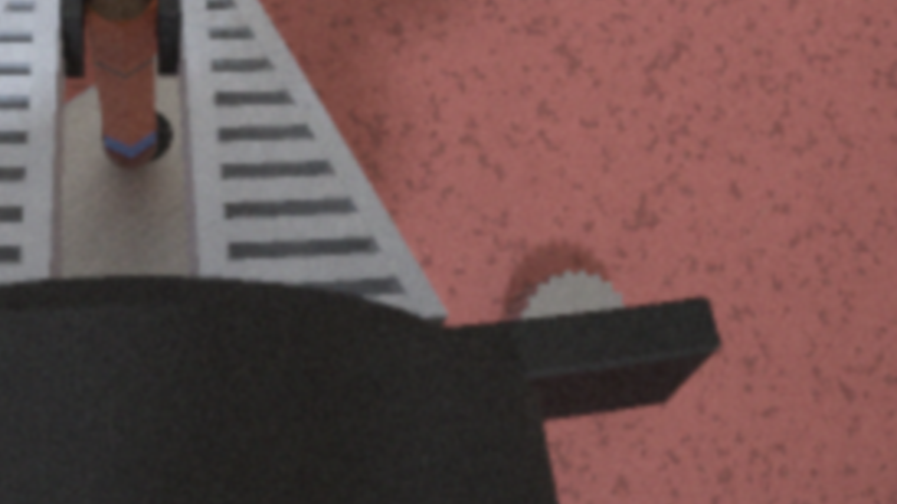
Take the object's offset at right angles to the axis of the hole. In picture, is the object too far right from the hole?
No
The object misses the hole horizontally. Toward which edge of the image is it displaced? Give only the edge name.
left
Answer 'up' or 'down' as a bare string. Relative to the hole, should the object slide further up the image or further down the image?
up
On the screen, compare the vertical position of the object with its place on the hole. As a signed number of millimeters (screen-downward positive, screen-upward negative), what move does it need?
-2 mm
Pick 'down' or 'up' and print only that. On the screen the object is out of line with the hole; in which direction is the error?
down
